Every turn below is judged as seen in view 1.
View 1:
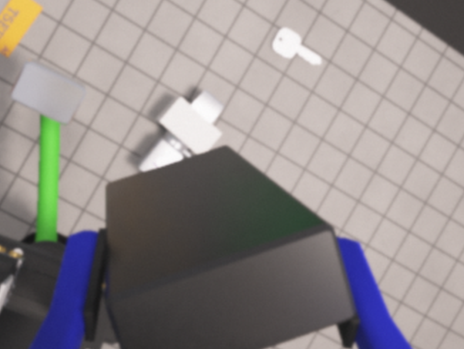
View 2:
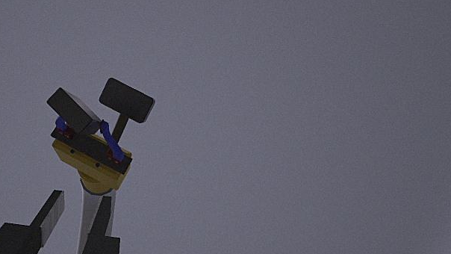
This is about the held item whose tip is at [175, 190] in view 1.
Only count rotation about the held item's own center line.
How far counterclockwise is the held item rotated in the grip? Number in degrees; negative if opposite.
18
